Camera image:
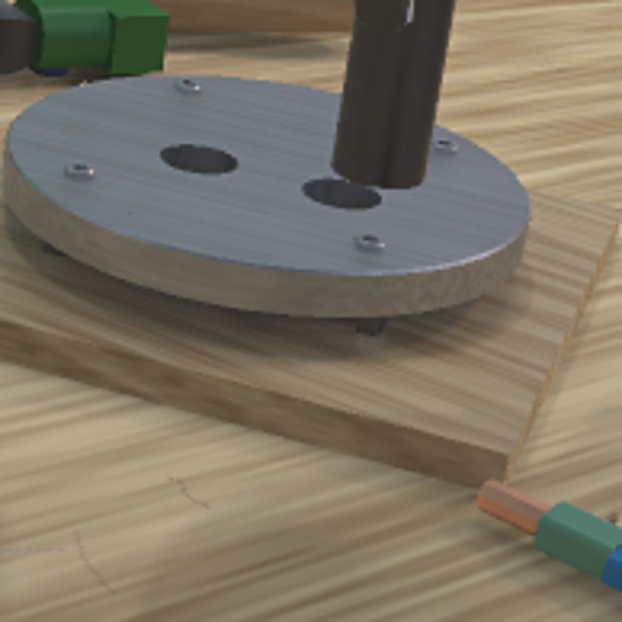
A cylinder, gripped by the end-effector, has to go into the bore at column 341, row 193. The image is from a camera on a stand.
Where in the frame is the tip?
x=377, y=171
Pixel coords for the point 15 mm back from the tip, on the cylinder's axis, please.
x=398, y=49
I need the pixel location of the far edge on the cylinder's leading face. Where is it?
x=380, y=155
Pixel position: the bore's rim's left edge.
x=301, y=187
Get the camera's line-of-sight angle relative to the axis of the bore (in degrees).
69°
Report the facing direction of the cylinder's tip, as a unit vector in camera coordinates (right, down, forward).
[-0.14, 0.92, 0.35]
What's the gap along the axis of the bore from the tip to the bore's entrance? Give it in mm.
21.8 mm
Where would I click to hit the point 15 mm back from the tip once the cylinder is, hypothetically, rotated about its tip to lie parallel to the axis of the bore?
x=398, y=49
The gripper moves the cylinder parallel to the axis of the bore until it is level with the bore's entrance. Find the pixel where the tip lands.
x=349, y=338
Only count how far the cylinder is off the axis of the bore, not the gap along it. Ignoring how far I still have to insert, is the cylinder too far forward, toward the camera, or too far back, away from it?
It's too far forward.
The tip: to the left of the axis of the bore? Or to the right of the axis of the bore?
Right
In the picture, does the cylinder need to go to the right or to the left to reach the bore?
It needs to go to the left.
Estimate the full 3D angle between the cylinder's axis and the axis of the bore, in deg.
0°
